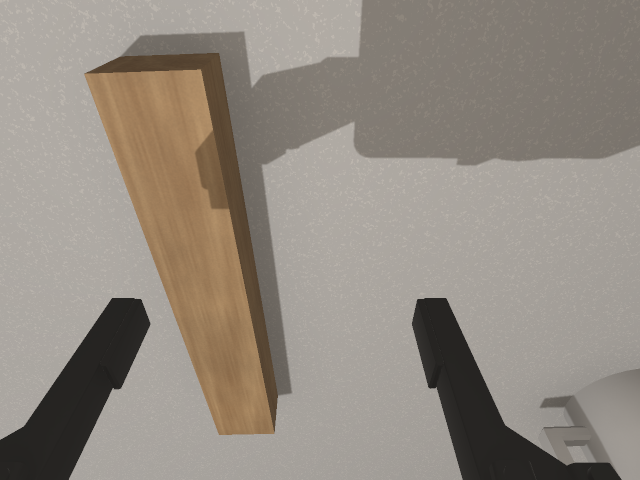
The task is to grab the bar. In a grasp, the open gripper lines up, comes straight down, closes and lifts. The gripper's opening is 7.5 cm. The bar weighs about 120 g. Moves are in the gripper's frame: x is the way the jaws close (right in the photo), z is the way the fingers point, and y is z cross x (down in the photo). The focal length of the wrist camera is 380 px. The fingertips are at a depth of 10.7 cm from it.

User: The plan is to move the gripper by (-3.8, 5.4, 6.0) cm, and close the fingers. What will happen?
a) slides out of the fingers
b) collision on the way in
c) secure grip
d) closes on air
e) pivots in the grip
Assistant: c

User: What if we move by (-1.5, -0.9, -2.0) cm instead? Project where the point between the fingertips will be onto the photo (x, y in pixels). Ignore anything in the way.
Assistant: (206, 348)

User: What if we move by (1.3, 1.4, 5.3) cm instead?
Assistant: (322, 238)

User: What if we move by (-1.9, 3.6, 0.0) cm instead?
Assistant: (229, 384)

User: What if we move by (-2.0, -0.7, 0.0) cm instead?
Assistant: (203, 292)
